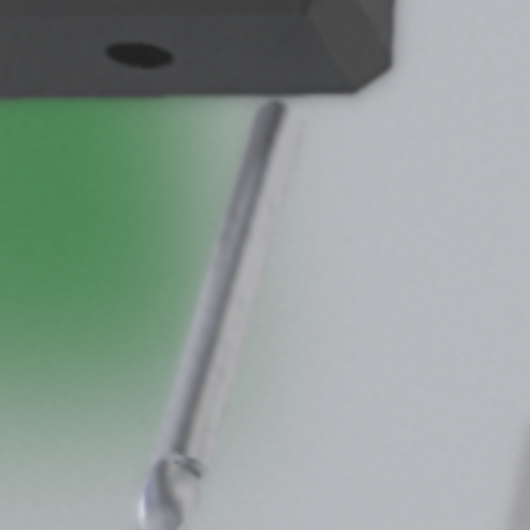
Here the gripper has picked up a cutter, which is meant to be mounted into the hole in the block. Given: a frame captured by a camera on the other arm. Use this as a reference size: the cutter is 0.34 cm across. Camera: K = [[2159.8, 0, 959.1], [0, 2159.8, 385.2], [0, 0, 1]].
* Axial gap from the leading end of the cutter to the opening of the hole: 2.9 mm
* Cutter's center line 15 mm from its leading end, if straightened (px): (267, 336)
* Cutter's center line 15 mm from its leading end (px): (225, 307)
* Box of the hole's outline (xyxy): [105, 42, 174, 68]
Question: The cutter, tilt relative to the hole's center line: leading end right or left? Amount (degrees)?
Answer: 10.2 degrees right
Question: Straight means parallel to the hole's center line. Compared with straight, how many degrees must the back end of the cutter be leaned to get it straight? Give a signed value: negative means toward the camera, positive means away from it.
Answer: +13.6°
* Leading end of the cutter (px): (281, 113)
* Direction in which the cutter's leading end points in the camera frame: [0.06, -0.85, 0.52]
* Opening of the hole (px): (140, 55)
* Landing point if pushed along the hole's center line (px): (284, 72)
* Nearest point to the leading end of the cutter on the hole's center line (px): (136, 97)
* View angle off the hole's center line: 67.1 degrees
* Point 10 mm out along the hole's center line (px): (127, 204)
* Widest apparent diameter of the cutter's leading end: 55 px
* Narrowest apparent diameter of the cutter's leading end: 30 px
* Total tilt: 16.9 degrees
